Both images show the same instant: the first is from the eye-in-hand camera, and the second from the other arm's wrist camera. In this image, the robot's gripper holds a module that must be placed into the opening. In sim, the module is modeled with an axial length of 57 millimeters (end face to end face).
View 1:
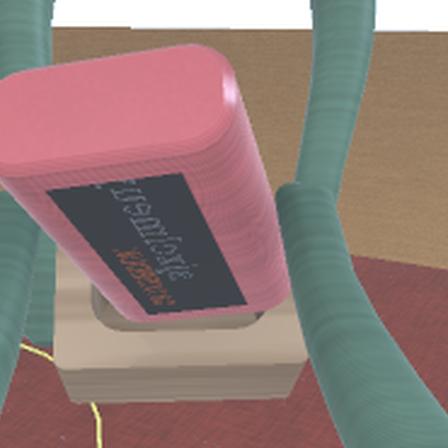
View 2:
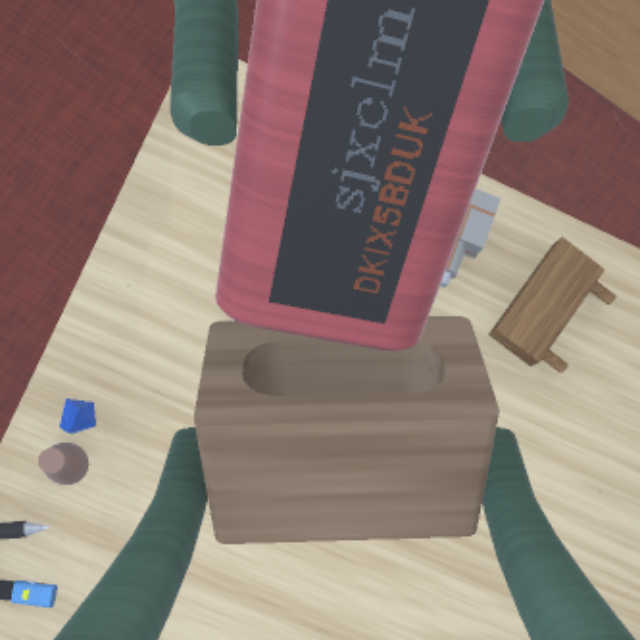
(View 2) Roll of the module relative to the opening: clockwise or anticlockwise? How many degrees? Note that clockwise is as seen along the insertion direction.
0°
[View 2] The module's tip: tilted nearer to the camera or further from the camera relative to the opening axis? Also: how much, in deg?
1° nearer
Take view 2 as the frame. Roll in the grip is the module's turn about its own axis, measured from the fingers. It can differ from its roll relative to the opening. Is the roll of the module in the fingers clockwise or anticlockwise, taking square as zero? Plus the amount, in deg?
0°
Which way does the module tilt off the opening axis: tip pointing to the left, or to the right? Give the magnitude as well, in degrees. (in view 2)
13° left
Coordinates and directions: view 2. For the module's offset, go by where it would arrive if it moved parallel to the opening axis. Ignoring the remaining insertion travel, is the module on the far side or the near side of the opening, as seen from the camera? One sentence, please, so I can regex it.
It is on the far side.
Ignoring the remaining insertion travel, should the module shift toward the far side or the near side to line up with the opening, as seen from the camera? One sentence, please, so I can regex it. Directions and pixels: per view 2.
It should shift toward the near side.
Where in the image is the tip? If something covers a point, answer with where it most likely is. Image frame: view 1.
(202, 278)
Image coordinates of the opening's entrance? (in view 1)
(179, 289)
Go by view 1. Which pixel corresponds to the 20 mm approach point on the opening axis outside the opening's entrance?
(180, 245)
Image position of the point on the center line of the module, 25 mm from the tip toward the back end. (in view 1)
(166, 218)
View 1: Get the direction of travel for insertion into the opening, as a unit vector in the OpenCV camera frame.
[0.00, 0.42, 0.91]
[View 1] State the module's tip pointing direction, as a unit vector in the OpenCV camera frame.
[0.23, 0.40, 0.88]
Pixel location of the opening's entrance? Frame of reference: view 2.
(344, 365)
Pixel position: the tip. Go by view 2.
(318, 316)
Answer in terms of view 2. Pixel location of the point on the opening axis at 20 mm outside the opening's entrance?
(344, 243)
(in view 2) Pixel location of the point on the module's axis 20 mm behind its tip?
(351, 185)
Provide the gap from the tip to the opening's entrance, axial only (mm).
8.0
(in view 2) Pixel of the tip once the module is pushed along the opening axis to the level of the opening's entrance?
(319, 362)
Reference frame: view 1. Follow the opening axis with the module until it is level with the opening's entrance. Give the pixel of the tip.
(200, 295)
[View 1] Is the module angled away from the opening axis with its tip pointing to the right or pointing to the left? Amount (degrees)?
13° right
